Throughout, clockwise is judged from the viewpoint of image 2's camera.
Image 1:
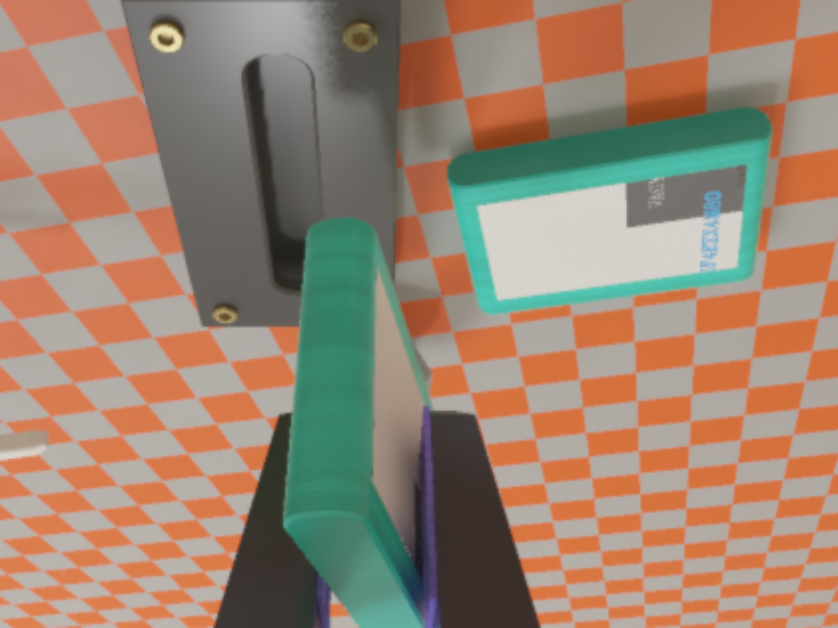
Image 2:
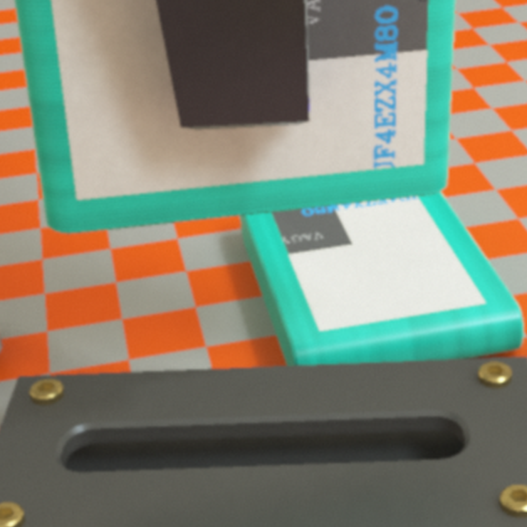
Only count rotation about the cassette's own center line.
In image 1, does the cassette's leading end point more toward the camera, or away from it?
Away
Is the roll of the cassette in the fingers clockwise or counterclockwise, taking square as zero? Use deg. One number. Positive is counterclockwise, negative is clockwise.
12
